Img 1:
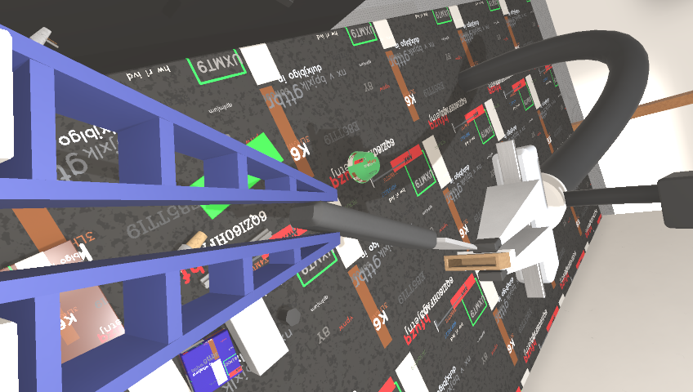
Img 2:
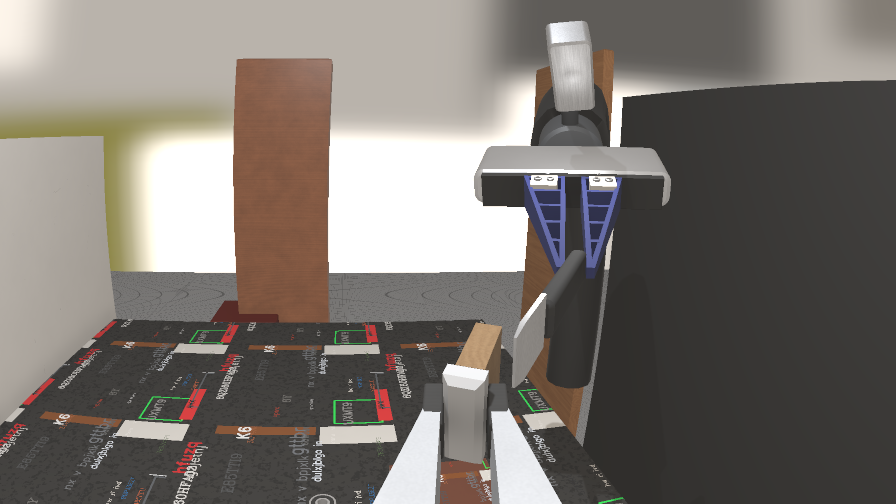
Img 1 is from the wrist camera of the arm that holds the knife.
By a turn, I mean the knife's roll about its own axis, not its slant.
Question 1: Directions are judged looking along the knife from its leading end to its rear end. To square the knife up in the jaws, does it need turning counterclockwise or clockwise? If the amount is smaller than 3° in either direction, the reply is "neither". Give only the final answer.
neither

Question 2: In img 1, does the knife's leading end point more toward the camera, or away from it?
Away
